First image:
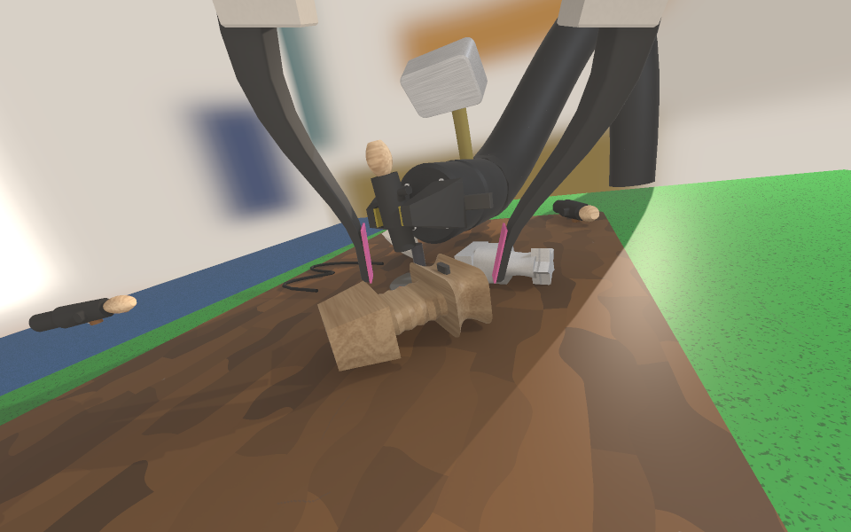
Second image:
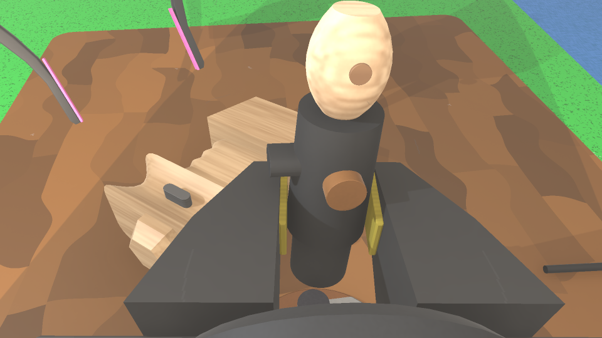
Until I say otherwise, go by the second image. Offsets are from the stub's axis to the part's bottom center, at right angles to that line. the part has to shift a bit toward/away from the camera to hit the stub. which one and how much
toward, 12.6 mm
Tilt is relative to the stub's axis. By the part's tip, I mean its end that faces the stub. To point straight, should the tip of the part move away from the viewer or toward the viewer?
away
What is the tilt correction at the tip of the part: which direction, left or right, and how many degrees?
Right, 2.4°
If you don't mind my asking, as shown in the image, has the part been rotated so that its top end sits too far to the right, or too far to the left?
Its top end sits 2.4° too far to the right.
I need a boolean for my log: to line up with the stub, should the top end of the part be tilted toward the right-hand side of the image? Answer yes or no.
no
